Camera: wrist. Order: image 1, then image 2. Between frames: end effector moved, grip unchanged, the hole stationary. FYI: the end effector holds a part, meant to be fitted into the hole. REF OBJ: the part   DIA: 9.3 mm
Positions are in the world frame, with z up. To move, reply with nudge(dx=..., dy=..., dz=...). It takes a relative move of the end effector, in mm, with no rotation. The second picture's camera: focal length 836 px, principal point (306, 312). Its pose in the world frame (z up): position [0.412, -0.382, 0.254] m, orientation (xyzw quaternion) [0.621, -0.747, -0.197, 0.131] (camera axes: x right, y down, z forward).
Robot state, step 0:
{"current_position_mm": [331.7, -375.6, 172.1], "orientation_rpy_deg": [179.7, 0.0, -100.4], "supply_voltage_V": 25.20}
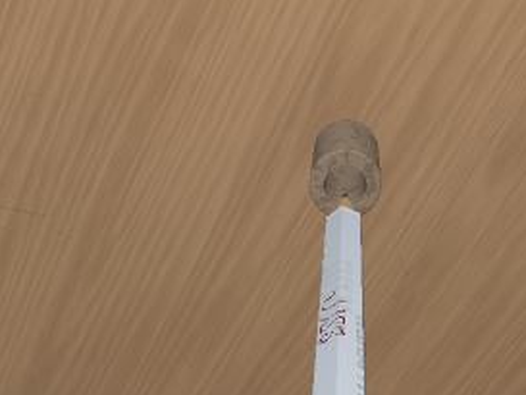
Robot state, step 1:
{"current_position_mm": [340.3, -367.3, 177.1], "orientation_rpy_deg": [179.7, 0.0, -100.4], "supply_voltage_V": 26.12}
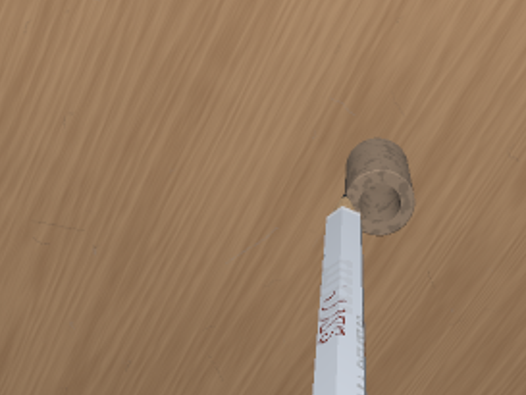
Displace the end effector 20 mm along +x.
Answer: nudge(dx=20.0, dy=0.0, dz=0.0)
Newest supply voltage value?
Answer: 26.12 V
